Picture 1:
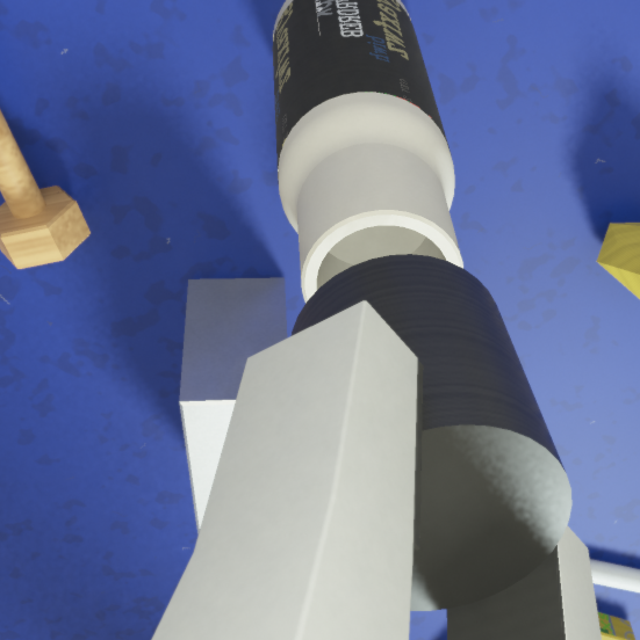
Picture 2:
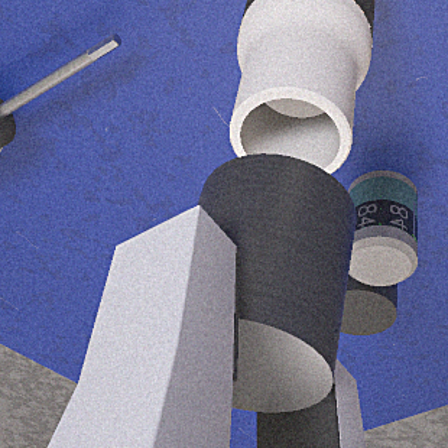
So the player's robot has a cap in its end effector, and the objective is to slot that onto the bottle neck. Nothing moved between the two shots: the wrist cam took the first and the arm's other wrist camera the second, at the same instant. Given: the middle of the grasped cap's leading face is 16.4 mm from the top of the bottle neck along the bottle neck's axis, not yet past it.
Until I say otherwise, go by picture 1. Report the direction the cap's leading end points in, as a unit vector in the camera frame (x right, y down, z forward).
[-0.20, -0.65, 0.73]
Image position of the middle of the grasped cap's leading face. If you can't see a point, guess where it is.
(397, 346)
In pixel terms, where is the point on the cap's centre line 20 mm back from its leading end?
(425, 451)
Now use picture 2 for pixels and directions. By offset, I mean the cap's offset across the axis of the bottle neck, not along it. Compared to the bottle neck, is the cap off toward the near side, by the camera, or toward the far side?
Toward the far side, 2 mm.
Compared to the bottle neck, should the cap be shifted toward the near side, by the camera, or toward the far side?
Toward the near side, 2 mm.
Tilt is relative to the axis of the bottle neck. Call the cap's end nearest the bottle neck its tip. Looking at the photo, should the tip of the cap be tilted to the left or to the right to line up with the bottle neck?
To the left.
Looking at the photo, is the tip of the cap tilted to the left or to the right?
To the right.
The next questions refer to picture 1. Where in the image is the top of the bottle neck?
(383, 283)
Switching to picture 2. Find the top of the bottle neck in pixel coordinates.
(289, 140)
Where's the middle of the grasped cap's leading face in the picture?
(278, 211)
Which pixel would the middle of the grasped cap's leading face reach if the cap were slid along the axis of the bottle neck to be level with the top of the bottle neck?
(288, 147)
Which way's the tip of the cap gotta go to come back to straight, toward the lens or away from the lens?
Away
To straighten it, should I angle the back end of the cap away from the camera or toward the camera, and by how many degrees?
Toward the camera, 2 degrees
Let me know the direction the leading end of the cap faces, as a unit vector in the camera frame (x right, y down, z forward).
[0.18, -0.81, 0.56]
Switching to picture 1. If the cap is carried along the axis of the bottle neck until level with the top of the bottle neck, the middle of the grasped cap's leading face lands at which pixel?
(385, 272)
